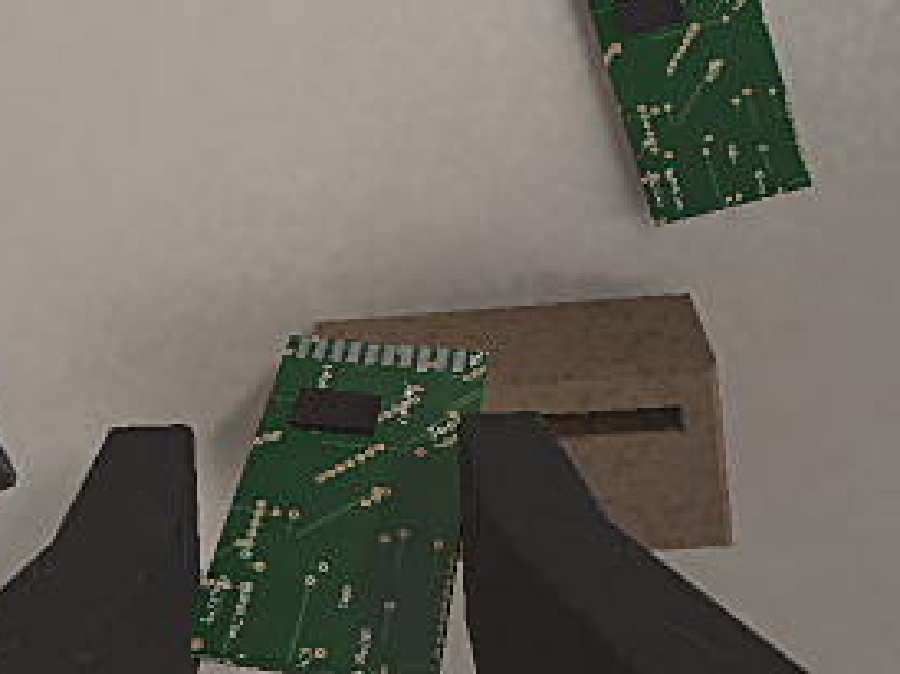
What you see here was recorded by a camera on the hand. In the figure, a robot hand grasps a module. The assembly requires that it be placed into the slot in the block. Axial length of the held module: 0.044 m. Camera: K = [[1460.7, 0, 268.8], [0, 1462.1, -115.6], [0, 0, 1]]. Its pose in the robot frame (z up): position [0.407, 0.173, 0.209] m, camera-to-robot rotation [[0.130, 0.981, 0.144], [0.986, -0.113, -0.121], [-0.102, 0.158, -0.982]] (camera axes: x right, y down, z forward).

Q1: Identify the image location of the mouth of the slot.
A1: (589, 424)
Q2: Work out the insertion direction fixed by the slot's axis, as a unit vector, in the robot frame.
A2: [0.00, 0.00, -1.00]
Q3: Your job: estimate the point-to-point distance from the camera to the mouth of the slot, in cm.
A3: 21.6 cm
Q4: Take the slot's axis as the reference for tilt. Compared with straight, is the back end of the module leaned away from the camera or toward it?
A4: Away from the camera
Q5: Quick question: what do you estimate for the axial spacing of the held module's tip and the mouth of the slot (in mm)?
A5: 29.0 mm
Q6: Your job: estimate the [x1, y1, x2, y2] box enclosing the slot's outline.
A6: [496, 406, 683, 441]
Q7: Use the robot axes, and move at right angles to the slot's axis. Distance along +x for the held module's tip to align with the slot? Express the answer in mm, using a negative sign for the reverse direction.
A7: 27.5
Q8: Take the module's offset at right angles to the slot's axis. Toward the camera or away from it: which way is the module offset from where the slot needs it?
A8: Toward
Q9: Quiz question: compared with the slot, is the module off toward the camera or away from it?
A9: Toward it
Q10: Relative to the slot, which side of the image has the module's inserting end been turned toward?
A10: Right
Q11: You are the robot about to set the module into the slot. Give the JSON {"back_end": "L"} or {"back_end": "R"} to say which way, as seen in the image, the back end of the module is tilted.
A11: {"back_end": "L"}
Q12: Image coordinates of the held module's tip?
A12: (388, 347)
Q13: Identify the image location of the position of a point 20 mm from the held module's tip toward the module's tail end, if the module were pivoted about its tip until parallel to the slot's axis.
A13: (383, 440)
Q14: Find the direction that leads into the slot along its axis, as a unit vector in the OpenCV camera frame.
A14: [0.10, -0.16, 0.98]
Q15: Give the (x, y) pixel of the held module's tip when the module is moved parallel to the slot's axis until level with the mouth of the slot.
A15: (392, 247)
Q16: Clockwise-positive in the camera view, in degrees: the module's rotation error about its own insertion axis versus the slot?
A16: 4°
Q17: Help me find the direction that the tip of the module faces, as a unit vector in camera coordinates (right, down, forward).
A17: [0.24, -0.36, 0.90]
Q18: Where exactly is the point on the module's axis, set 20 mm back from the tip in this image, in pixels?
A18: (356, 472)
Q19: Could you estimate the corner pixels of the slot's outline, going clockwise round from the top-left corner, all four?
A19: (496, 419), (681, 406), (683, 429), (499, 441)
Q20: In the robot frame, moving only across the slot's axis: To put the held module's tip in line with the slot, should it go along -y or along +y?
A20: +y
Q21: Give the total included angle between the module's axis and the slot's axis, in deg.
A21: 15°
